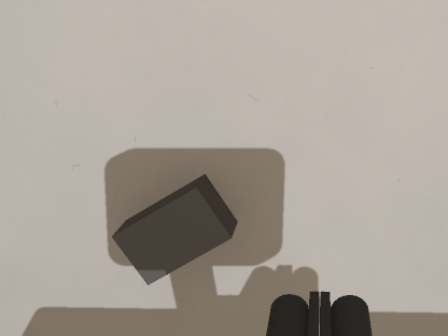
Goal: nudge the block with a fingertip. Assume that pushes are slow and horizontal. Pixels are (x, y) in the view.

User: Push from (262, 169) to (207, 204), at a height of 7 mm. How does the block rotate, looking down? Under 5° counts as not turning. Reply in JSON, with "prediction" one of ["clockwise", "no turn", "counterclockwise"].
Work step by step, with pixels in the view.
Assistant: In the view, it goes mostly left.
The center of mass is at (176, 228).
The push's line passes through the center of mass.
Pushing left, through the center of mass, slides it with almost no turn.
Answer: {"prediction": "no turn"}
